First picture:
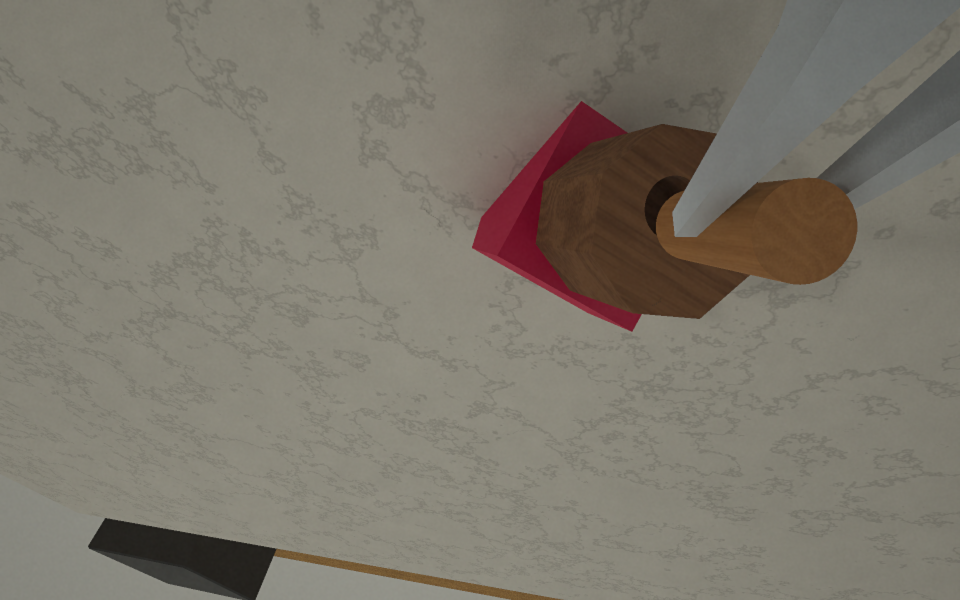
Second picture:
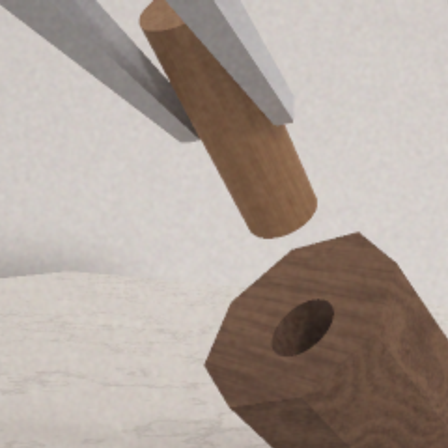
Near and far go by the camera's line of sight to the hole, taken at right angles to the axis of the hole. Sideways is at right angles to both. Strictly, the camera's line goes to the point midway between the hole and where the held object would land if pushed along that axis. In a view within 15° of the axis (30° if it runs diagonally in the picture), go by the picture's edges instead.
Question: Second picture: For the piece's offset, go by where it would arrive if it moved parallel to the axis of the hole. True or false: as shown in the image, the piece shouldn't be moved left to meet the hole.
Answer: False
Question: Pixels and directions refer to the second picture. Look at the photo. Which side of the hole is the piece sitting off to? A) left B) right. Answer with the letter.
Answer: B
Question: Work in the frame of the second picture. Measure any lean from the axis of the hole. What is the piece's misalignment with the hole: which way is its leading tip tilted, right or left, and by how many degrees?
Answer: Left, 10 degrees
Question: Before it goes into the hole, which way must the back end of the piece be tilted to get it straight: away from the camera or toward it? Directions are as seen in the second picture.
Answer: The back end must be tilted 8° away from the camera.
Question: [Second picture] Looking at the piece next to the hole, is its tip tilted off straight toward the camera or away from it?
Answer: Its tip is tilted off away from the camera.
